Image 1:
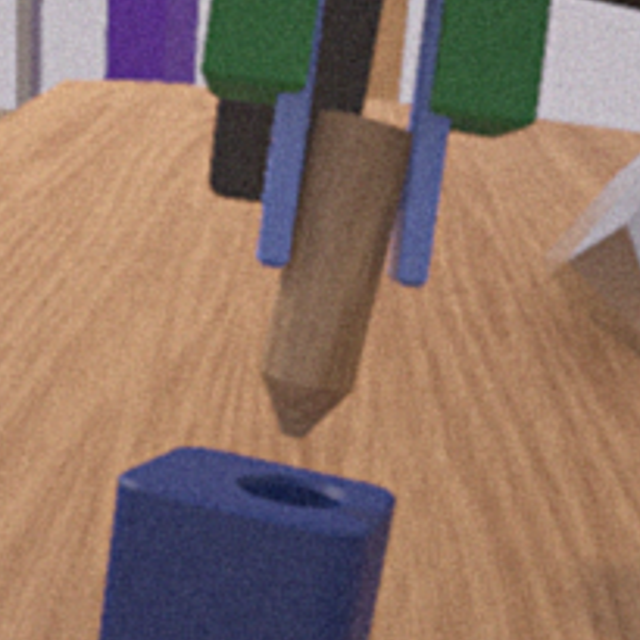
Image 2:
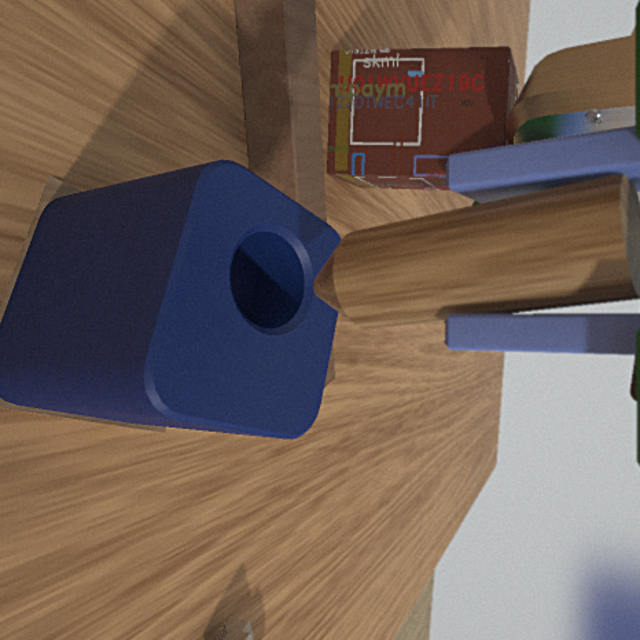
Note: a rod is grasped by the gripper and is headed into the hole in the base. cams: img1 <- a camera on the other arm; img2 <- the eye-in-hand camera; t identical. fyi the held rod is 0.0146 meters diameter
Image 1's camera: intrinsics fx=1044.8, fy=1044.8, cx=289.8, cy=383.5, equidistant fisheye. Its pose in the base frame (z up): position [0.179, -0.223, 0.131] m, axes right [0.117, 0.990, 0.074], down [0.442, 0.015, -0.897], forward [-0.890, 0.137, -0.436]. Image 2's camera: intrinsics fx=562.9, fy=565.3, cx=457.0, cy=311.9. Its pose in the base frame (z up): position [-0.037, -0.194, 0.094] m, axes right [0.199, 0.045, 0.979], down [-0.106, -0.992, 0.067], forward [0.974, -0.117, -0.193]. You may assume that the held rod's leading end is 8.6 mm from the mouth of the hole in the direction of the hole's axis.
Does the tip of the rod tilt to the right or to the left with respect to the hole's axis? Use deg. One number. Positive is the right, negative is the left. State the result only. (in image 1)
-4
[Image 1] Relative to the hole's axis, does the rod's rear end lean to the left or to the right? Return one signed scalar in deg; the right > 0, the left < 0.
4
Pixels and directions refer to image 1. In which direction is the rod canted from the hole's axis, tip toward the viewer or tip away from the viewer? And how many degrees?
1° toward
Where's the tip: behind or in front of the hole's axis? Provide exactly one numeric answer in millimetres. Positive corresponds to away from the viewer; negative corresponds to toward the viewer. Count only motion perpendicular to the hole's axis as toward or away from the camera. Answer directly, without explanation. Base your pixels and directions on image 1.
-1.2
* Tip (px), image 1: [291, 435]
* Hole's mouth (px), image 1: [292, 490]
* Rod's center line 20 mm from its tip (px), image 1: [323, 305]
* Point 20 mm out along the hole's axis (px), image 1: [314, 361]
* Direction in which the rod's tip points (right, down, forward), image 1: [-0.23, 0.96, 0.14]
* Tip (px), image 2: [320, 287]
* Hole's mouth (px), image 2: [275, 279]
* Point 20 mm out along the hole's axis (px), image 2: [376, 271]
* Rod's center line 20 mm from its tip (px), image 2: [431, 269]
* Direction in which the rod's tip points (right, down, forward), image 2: [-0.88, 0.10, 0.47]
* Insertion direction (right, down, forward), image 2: [-0.88, 0.03, 0.47]
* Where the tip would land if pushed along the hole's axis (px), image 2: [280, 289]
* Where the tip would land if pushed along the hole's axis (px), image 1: [282, 490]
